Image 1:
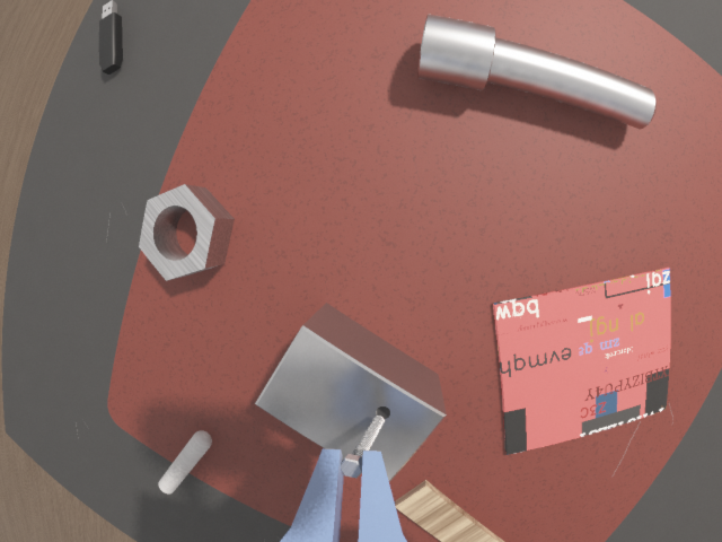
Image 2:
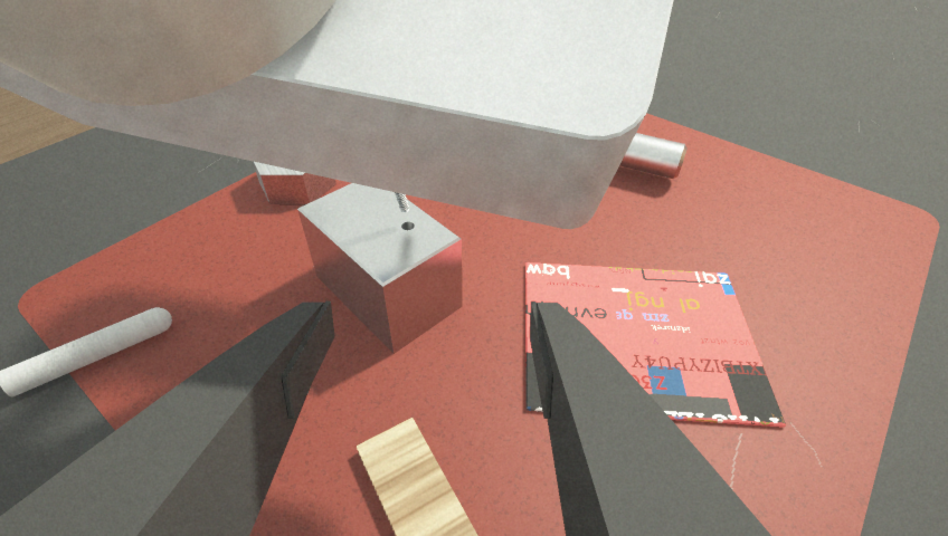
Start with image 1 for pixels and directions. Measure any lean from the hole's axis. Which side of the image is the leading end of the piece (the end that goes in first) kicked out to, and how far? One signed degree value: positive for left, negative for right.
-10.6°
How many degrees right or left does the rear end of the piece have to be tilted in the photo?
10.6° right.
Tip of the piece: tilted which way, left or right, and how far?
10.6° to the right
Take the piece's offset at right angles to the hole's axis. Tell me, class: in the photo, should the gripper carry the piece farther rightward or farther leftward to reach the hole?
It should carry it farther rightward.
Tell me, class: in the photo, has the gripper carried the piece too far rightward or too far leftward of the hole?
It has carried it too far leftward.
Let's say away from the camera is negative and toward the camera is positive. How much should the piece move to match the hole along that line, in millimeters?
-1 mm
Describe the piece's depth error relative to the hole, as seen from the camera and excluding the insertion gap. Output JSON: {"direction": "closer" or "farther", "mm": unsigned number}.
{"direction": "closer", "mm": 1}
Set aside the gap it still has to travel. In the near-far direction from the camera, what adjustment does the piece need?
Move it farther from the camera.
